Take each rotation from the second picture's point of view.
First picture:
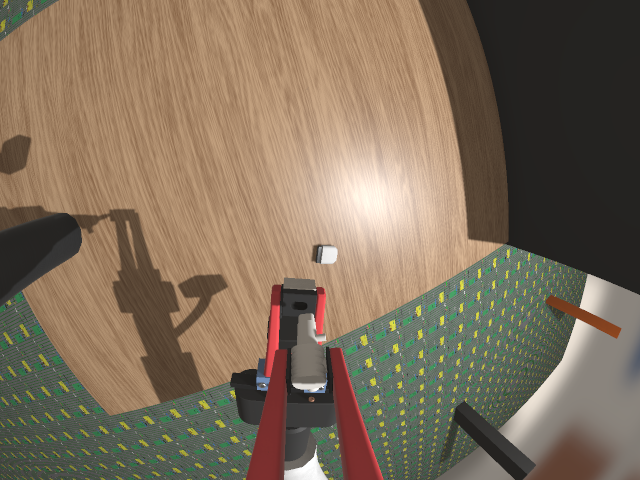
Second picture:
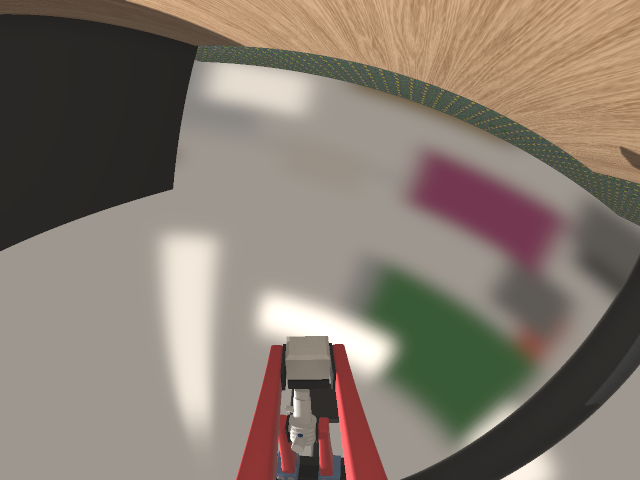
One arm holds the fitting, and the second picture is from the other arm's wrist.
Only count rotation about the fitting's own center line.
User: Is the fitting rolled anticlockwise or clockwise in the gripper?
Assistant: clockwise
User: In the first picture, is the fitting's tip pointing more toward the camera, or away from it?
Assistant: away
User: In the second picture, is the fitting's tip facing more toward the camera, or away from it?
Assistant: toward
